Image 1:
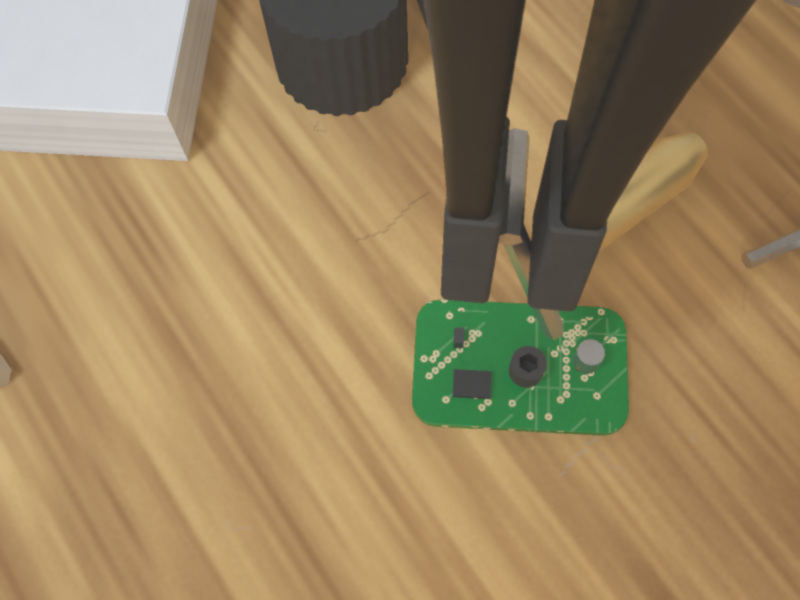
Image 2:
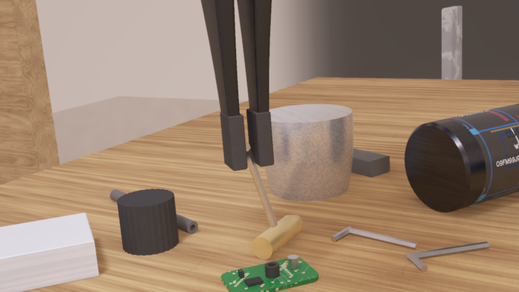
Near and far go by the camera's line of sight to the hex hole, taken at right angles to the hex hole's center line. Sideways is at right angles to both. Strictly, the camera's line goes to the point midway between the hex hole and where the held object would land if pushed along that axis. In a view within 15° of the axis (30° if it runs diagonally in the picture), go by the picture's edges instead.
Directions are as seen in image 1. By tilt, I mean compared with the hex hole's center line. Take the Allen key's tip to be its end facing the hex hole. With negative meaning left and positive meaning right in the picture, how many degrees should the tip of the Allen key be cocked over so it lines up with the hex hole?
-15°
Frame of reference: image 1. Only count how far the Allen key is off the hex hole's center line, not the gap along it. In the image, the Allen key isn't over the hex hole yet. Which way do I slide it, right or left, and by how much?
Left, 2.6 mm
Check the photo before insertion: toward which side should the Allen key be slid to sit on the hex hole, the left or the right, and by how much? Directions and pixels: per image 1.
The left, 2.6 mm
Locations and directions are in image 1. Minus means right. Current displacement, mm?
-2.6 mm
